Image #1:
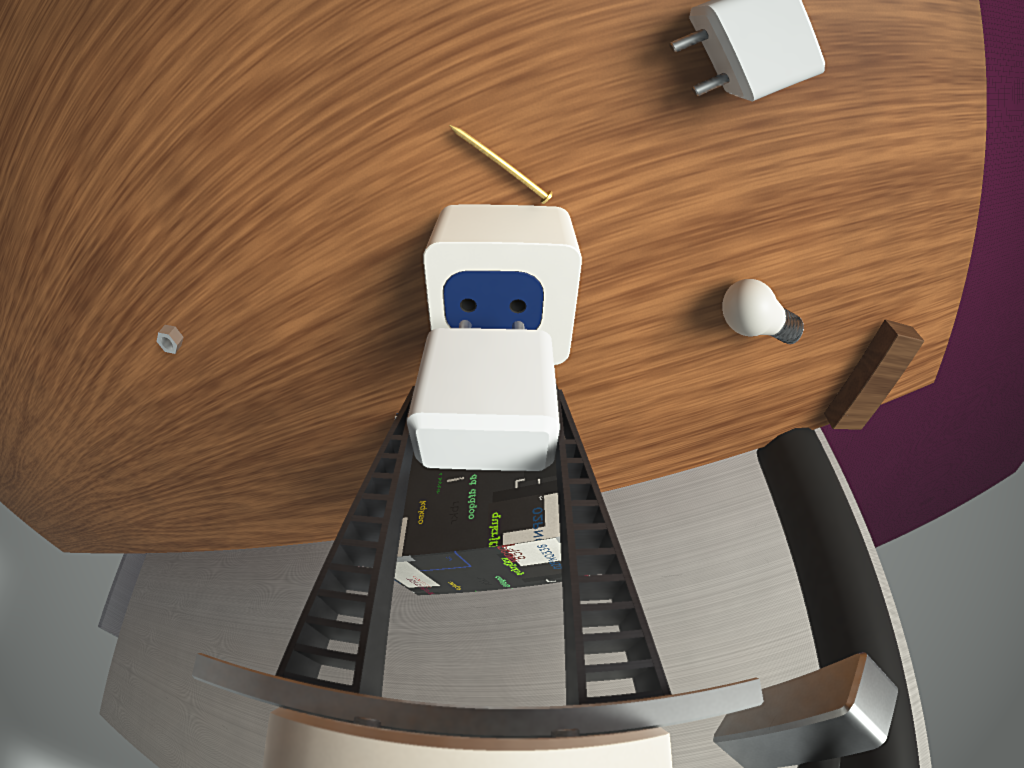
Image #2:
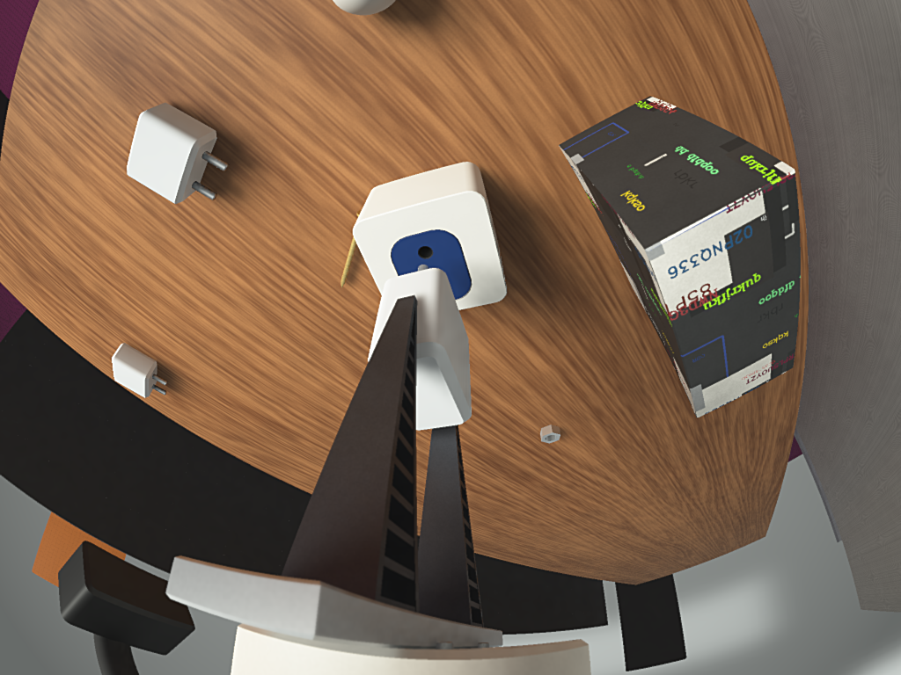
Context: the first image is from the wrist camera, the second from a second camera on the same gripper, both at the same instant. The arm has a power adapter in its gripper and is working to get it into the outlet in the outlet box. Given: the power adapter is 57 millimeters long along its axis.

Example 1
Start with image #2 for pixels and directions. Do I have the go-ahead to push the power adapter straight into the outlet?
Yes. It's lined up and straight, so push it straight in.

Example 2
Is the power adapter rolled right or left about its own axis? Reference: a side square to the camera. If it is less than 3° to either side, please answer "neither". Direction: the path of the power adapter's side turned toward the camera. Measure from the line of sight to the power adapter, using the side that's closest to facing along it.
left
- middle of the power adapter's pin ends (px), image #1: (491, 324)
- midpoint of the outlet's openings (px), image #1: (493, 305)
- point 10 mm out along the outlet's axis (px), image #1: (491, 320)
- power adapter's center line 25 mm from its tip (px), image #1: (488, 371)
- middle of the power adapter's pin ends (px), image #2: (430, 286)
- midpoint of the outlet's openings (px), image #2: (432, 270)
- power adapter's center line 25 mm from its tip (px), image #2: (427, 327)
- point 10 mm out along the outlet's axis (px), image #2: (431, 283)
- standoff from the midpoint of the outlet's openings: 12 mm
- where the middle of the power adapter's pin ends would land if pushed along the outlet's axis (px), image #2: (432, 270)
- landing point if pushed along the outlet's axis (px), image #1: (493, 305)
